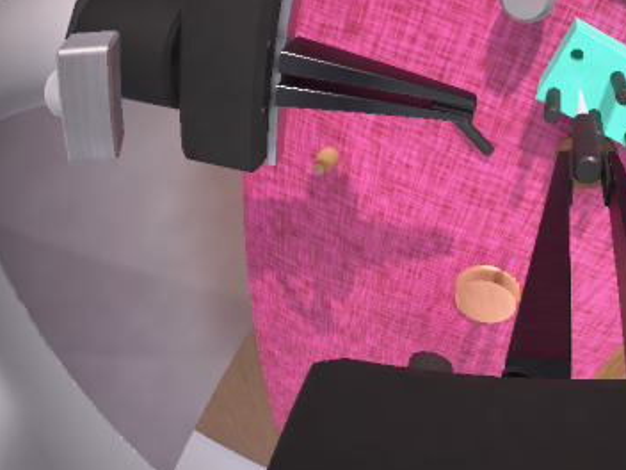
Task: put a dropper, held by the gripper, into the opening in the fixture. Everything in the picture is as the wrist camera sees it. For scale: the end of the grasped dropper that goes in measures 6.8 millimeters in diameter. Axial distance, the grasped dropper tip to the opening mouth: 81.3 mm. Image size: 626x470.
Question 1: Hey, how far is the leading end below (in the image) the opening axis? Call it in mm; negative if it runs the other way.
1
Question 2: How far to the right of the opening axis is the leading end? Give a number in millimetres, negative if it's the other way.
0
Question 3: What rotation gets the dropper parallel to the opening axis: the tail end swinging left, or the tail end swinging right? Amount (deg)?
0°
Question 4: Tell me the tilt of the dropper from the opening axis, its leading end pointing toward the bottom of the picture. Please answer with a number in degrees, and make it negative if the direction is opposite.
0
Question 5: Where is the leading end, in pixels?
(579, 91)
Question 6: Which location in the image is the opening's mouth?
(576, 55)
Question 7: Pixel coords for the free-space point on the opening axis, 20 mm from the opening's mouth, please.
(577, 62)
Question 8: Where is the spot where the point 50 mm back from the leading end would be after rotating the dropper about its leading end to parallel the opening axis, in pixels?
(583, 126)
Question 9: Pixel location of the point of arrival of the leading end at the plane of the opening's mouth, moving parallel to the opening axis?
(576, 56)
